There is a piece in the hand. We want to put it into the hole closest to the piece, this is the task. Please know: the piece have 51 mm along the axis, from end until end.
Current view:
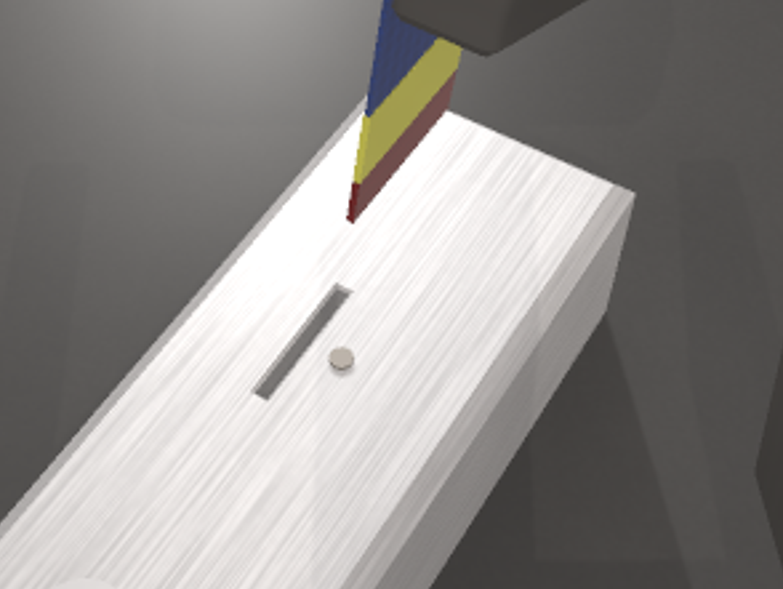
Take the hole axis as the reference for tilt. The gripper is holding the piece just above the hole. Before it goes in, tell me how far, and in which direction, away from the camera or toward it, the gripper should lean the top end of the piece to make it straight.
3 degrees, away from the camera
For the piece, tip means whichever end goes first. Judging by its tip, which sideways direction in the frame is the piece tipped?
Left
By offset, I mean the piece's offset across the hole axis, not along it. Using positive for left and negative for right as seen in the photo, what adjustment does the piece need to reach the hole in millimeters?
+6.6 mm
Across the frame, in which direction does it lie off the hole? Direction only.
right
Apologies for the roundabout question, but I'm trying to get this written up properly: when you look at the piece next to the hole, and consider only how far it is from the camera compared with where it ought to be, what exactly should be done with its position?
Move it farther from the camera
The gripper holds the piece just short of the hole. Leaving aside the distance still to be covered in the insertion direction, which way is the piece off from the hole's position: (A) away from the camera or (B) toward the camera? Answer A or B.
B
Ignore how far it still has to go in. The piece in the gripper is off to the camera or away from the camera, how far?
To the camera, 6.4 mm.
